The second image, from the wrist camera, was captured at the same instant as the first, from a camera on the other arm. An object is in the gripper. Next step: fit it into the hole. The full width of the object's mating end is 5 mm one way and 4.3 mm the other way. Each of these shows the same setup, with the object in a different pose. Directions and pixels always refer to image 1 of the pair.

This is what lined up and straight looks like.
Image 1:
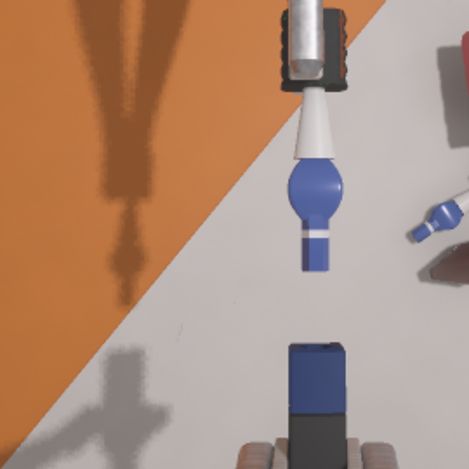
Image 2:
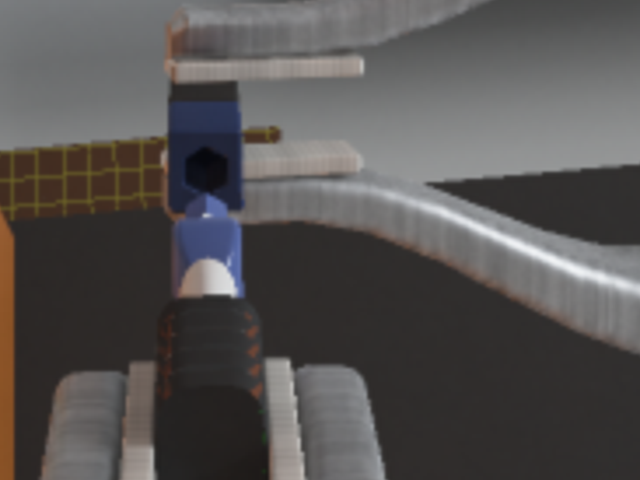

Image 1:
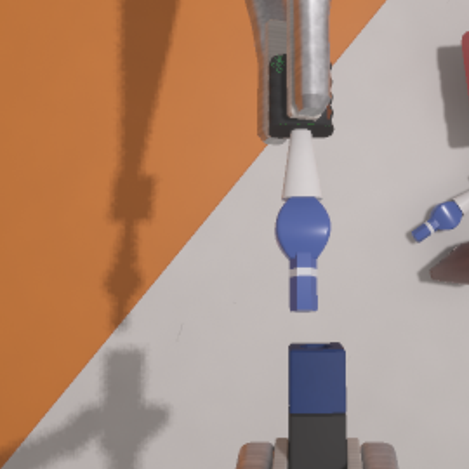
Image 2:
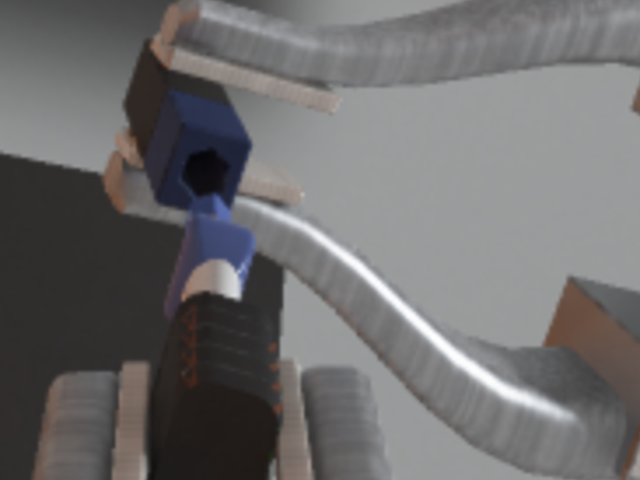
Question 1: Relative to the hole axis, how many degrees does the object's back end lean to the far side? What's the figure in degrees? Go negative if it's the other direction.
11

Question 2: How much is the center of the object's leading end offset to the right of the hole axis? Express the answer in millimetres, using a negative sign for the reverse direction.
-2.2

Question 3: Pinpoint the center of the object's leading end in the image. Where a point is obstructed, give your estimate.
(303, 311)

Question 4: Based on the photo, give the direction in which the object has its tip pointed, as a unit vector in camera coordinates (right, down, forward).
[0.02, 0.92, -0.38]
